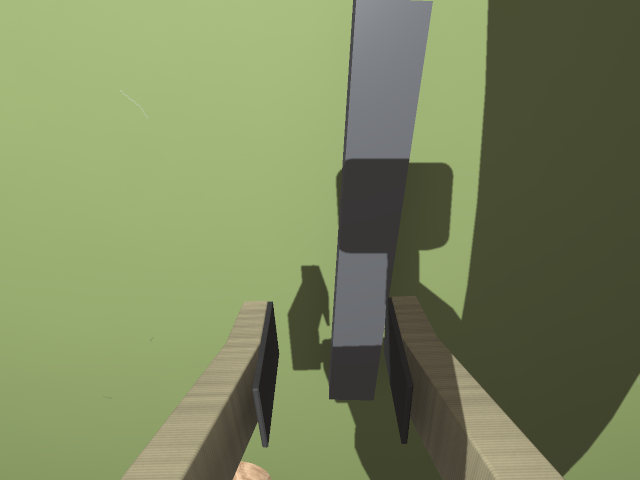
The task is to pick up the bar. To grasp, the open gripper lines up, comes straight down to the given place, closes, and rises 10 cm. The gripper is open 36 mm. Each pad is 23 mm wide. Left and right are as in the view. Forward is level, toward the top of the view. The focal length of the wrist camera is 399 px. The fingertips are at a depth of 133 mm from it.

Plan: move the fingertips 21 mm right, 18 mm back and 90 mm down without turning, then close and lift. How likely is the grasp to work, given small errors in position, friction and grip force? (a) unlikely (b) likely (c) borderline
b
